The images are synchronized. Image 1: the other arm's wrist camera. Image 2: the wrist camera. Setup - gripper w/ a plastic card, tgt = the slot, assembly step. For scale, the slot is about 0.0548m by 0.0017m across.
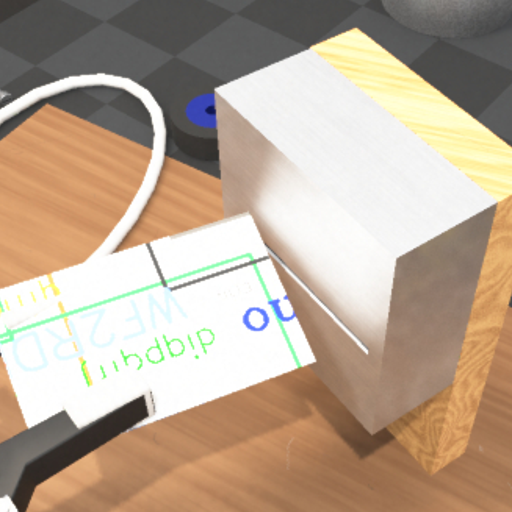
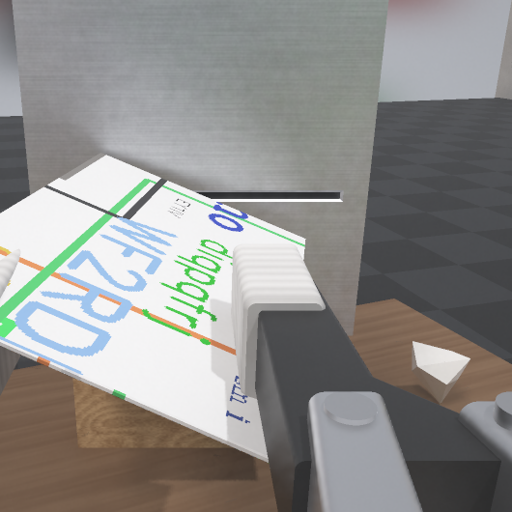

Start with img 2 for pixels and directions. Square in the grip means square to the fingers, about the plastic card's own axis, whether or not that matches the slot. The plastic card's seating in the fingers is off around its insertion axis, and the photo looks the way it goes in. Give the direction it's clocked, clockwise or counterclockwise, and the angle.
clockwise, 20°
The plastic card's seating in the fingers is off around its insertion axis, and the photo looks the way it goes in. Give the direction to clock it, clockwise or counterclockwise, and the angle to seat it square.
counterclockwise, 20°
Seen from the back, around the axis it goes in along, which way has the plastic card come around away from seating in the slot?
Clockwise
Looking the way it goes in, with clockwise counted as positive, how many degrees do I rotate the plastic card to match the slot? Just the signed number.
-20
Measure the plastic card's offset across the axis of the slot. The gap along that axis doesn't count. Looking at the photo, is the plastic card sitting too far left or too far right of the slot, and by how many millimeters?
Too far left, 8 mm
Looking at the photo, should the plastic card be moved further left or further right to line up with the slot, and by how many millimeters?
Further right, 8 mm
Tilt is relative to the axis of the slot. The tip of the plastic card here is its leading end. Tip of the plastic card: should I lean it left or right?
Left.
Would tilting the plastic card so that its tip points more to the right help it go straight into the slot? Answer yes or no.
no
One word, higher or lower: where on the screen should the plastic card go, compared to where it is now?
lower
